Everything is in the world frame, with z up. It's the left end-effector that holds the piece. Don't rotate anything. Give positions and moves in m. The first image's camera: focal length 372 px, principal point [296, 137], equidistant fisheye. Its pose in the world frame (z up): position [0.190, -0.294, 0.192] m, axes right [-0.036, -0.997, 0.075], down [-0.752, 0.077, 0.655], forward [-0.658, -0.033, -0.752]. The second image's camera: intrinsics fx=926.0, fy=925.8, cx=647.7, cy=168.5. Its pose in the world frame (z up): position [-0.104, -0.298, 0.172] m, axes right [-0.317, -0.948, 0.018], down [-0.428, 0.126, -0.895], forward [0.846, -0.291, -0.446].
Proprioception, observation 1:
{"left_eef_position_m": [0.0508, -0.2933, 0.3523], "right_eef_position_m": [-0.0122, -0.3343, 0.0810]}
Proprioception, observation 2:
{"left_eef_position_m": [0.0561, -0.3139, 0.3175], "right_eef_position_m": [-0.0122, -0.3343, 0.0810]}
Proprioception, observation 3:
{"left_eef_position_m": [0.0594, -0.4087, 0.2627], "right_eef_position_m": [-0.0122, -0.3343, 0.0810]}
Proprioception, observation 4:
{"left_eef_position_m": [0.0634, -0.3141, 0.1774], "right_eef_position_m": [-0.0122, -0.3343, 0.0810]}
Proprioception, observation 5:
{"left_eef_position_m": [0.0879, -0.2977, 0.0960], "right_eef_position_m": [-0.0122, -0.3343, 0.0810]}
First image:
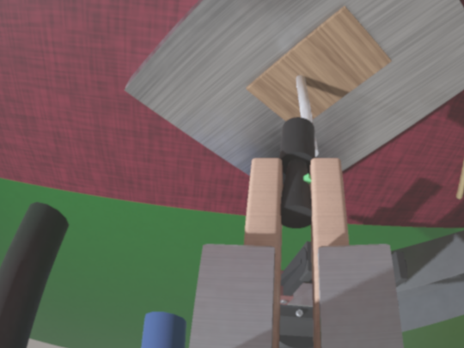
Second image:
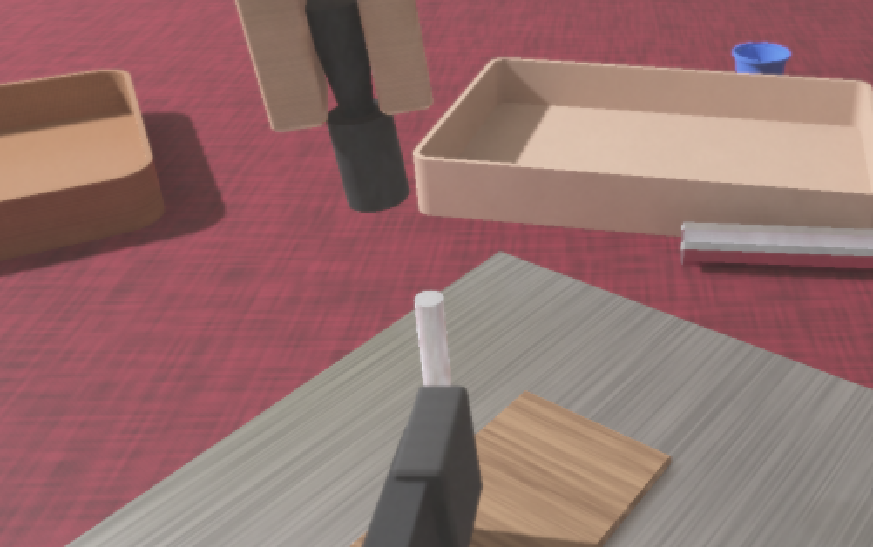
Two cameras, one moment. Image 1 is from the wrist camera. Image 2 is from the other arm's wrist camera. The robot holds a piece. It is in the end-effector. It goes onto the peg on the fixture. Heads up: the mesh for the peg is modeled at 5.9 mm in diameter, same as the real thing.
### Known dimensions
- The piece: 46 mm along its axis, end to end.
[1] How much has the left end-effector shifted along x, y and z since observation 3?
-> [0.0285, 0.1110, -0.1667]
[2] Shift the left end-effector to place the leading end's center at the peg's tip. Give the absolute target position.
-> [0.0620, -0.3047, 0.0843]
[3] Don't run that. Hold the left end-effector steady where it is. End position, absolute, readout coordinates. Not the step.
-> [0.0879, -0.2977, 0.0960]
